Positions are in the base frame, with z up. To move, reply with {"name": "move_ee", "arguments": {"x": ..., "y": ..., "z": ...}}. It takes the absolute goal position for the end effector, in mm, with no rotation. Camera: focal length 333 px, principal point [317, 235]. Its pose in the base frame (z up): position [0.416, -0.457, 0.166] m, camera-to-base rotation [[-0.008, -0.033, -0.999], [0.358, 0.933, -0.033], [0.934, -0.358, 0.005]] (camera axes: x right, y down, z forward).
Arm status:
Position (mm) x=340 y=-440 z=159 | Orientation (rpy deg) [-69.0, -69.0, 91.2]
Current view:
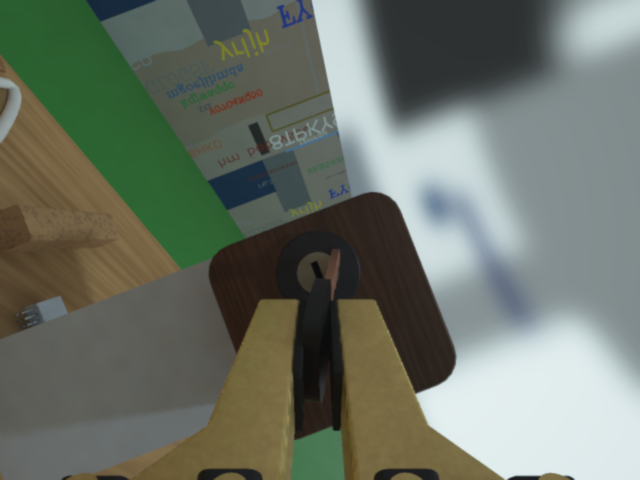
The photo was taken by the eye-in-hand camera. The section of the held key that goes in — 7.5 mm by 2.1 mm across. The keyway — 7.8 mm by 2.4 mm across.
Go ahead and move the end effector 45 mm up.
{"name": "move_ee", "arguments": {"x": 340, "y": -440, "z": 204}}
